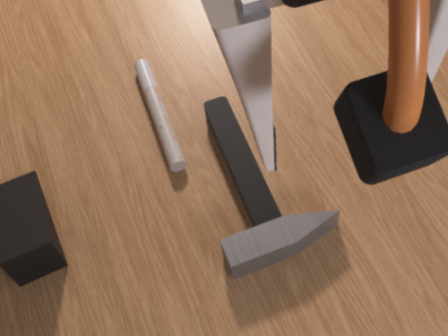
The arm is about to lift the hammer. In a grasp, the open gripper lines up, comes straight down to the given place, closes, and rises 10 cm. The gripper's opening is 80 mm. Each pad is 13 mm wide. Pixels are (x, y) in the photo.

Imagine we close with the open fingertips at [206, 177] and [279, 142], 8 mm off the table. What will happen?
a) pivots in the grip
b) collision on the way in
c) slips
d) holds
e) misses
a
